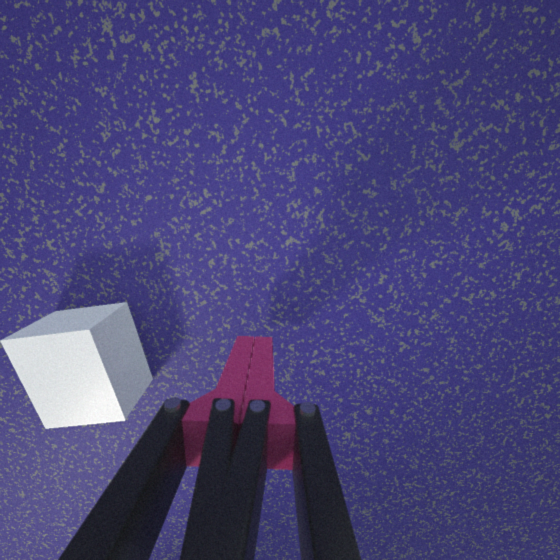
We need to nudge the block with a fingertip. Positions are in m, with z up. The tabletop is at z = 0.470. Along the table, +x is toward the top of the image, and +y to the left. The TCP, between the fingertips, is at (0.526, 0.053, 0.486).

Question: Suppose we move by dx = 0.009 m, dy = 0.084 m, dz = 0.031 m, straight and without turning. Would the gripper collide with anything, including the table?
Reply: No
